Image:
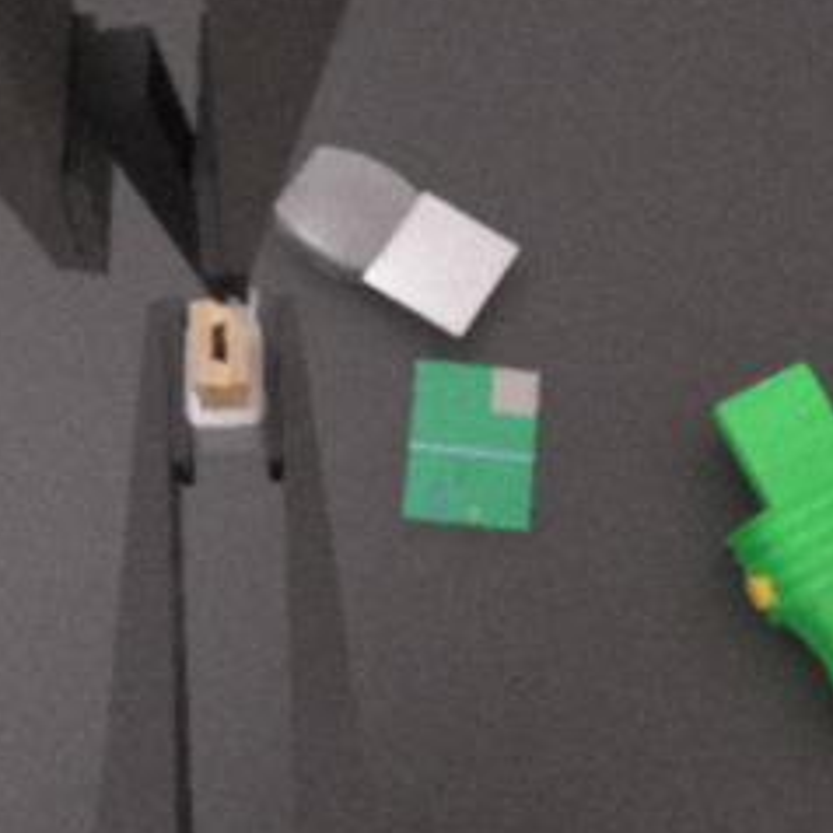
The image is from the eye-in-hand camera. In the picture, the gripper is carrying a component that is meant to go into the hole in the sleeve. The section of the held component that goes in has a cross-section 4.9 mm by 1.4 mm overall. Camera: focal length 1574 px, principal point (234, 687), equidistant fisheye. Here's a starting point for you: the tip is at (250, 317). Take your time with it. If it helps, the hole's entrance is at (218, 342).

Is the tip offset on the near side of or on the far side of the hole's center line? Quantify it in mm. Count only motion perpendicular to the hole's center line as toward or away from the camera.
far side, 1.0 mm

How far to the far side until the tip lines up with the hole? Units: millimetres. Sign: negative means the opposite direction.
-1.0

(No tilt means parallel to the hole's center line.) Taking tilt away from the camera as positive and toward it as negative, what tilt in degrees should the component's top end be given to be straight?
-2°

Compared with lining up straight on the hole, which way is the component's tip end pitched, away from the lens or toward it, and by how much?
Toward the lens, 2°

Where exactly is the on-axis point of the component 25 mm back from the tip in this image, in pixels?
(202, 228)

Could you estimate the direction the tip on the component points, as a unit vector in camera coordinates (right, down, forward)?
[0.19, 0.12, 0.97]

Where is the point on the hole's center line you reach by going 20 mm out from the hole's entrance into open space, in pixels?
(207, 276)

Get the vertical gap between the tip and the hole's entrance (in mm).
3.6 mm

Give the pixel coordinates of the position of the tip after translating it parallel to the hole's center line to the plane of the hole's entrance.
(251, 328)
